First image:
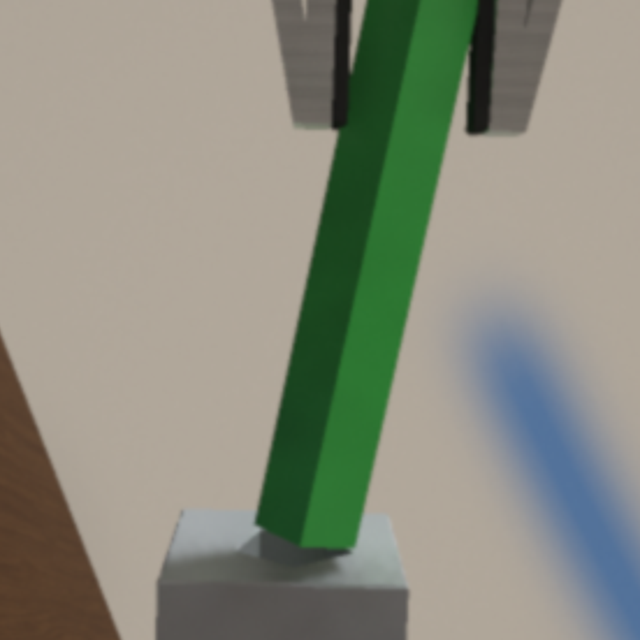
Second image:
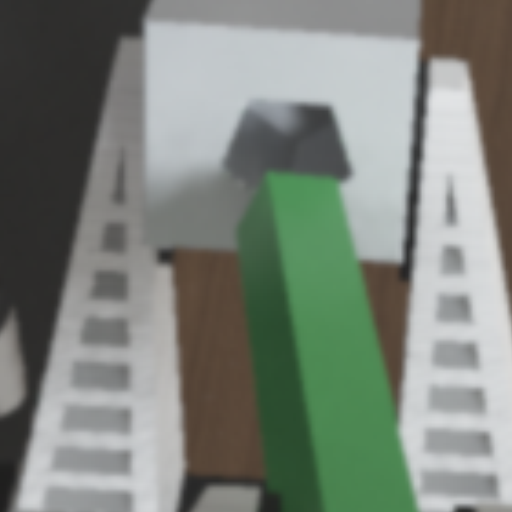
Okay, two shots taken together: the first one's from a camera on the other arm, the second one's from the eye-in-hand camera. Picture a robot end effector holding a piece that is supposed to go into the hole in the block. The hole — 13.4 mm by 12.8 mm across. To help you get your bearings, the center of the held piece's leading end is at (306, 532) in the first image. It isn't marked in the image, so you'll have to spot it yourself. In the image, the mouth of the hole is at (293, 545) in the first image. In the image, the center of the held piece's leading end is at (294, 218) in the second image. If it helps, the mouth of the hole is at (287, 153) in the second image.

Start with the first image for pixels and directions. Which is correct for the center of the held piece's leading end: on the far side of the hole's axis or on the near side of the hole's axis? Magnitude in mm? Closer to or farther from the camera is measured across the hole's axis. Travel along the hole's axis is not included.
near side, 5 mm
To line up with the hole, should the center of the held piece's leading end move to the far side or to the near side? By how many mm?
far side, 5 mm
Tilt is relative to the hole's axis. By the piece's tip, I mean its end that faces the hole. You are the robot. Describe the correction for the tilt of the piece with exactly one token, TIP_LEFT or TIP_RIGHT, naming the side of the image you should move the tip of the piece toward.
TIP_RIGHT
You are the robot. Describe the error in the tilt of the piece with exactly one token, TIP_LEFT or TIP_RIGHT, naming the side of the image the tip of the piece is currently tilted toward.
TIP_LEFT
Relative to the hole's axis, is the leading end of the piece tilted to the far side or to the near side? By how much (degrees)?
near side, 2.5°
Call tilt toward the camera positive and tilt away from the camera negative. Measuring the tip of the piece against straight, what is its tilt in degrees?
+2.5°
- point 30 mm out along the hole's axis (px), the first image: (302, 289)
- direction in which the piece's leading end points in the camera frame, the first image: [-0.21, 0.97, 0.11]
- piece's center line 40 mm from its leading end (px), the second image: (342, 469)
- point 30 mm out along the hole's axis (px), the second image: (254, 327)
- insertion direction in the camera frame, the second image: [0.00, -0.42, 0.91]
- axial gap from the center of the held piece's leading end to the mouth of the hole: 3 mm
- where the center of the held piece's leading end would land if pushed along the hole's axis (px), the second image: (297, 200)
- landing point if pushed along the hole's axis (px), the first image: (305, 561)
